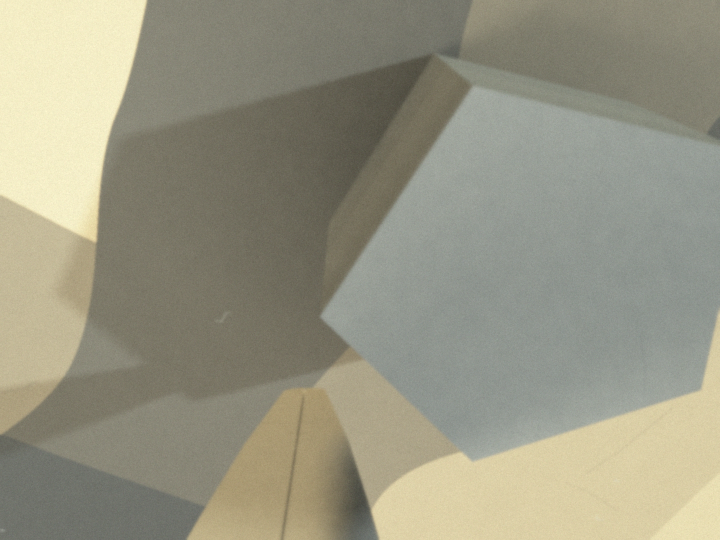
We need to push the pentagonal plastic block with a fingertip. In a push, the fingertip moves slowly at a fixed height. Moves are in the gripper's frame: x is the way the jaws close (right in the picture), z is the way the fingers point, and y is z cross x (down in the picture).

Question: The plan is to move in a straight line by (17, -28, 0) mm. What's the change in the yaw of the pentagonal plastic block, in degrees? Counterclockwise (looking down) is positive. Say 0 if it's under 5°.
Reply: -22
